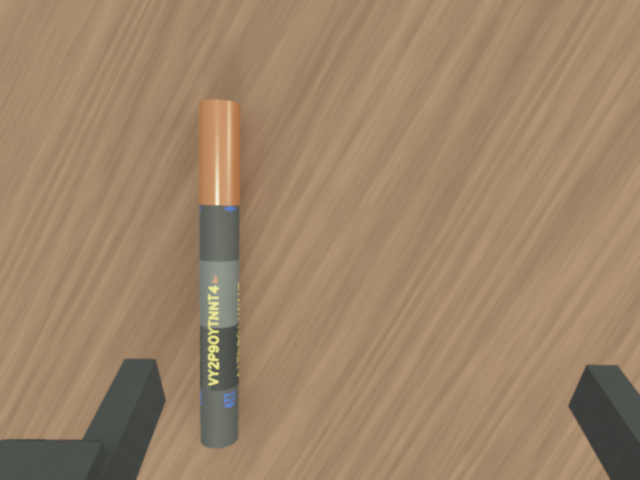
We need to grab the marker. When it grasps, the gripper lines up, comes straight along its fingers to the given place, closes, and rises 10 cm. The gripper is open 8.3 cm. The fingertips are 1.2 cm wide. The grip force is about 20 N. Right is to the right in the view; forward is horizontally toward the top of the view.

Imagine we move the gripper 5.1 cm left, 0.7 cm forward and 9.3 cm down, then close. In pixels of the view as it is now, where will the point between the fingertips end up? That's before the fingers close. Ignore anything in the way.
[220, 269]

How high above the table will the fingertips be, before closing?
0.8 cm

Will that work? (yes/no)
yes

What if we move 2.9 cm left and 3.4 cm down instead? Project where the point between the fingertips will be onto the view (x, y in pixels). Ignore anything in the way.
[252, 327]
